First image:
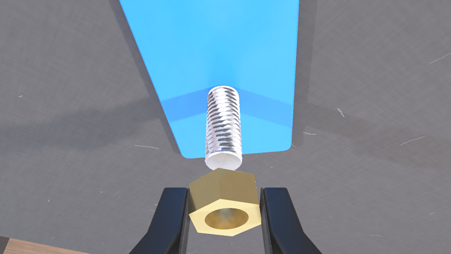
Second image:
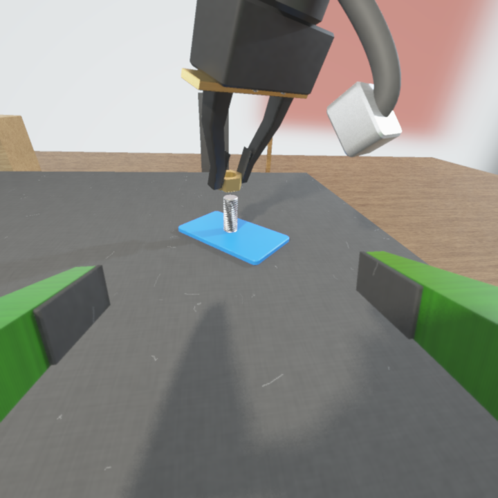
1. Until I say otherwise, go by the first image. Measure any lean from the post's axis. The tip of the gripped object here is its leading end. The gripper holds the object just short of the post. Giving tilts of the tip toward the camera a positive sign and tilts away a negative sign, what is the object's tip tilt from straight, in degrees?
-4°
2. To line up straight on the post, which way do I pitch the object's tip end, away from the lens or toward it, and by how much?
Toward the lens, 4°
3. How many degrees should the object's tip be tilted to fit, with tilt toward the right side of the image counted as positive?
3°
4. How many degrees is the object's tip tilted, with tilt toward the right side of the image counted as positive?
-3°
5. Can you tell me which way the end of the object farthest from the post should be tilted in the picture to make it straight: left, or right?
Left
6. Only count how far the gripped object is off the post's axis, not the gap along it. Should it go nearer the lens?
Yes
